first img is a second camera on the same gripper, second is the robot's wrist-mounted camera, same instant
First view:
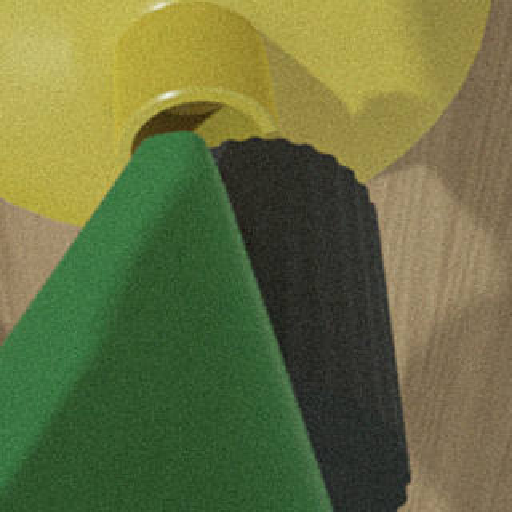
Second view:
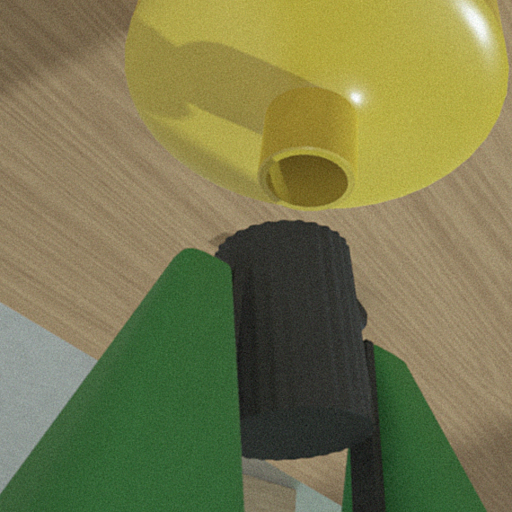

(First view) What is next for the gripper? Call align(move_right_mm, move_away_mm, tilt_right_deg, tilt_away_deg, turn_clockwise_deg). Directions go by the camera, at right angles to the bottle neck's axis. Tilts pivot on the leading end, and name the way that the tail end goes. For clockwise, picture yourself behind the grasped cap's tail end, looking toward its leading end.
align(-4.4, 1.0, 5, 7, 0)
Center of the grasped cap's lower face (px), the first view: x=260, y=231
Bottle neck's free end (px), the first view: x=198, y=152
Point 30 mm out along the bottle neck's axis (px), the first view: x=227, y=454
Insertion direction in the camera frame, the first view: [-0.09, -0.62, 0.78]
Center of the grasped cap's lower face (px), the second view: x=282, y=258
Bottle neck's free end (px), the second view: x=306, y=181
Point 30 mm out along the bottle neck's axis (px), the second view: x=292, y=378
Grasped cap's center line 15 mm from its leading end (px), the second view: x=290, y=360
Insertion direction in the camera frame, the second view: [0.07, -0.76, 0.65]
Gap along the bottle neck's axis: 11.0 mm
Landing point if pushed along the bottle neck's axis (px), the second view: x=288, y=196
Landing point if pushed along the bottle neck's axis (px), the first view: x=247, y=138
